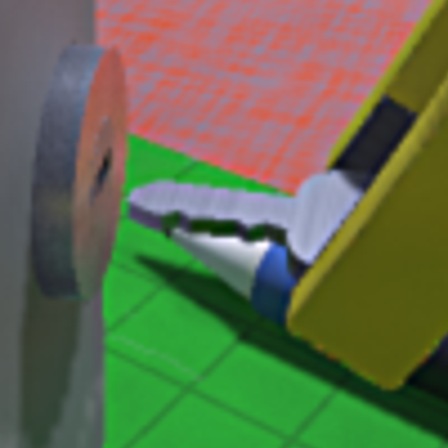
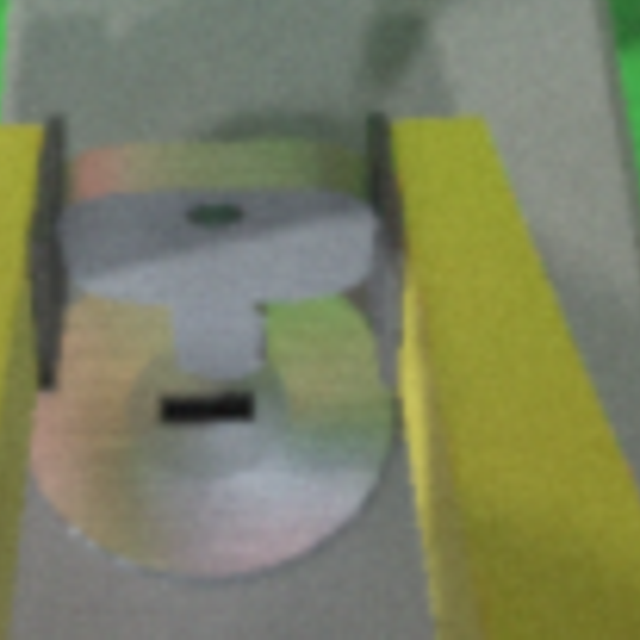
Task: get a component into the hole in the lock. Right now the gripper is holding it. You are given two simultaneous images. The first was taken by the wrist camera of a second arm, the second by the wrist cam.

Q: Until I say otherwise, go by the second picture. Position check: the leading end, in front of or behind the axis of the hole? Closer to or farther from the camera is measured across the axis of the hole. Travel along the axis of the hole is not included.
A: Behind

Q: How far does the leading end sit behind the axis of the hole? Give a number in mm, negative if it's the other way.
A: 2

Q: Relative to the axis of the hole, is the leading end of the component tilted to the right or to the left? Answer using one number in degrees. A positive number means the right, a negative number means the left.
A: -3
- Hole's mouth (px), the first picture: [103, 172]
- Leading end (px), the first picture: [129, 203]
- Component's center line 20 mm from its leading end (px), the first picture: [290, 224]
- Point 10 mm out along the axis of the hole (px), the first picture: [182, 179]
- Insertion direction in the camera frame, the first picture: [-0.99, -0.07, 0.15]
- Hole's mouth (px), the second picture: [207, 408]
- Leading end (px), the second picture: [227, 365]
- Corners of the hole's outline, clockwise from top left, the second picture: [158, 394], [255, 391], [256, 422], [158, 425]
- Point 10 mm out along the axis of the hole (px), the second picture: [196, 374]
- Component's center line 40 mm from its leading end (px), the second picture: [213, 174]
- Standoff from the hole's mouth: 4 mm
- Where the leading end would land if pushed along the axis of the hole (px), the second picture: [230, 378]
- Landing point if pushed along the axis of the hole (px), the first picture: [100, 201]
